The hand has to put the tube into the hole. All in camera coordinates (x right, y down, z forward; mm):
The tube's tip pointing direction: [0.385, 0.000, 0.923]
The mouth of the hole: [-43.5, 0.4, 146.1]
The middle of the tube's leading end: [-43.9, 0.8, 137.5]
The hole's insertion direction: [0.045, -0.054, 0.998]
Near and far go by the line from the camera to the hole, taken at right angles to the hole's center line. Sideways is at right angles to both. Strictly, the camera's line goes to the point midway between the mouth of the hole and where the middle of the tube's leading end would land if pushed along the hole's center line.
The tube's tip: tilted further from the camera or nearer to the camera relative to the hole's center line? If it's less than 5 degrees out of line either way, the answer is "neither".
nearer

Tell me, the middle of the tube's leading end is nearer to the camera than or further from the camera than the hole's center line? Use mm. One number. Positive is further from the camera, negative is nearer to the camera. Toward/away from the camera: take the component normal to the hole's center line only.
0.0

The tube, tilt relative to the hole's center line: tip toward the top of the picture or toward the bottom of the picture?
down
